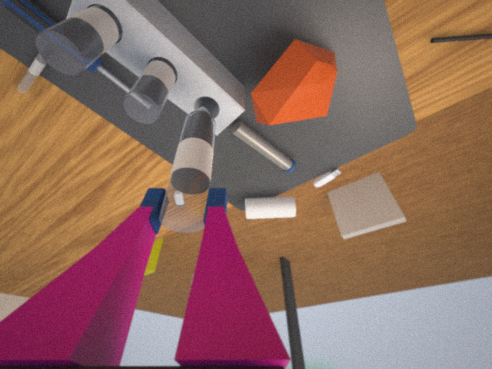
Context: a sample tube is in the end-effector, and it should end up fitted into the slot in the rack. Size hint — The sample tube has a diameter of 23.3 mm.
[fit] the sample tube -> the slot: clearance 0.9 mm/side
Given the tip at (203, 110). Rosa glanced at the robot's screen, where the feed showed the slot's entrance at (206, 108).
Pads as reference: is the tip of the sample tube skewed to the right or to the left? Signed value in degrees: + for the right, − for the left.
-2
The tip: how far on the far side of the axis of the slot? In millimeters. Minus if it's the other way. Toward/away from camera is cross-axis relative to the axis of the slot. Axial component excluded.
-16.4
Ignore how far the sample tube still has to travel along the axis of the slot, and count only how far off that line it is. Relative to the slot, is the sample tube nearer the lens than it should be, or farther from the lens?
Nearer
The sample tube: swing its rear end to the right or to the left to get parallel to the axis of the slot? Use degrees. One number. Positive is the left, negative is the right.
1
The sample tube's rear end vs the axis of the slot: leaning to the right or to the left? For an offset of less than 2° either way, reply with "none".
none
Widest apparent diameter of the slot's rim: 27 px
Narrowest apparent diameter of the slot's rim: 23 px
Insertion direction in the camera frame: [-0.01, -0.75, 0.66]
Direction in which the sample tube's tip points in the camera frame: [-0.04, -0.74, 0.67]
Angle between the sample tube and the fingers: 7°
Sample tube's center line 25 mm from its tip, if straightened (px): (199, 127)
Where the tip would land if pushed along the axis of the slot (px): (207, 92)
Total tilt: 2°
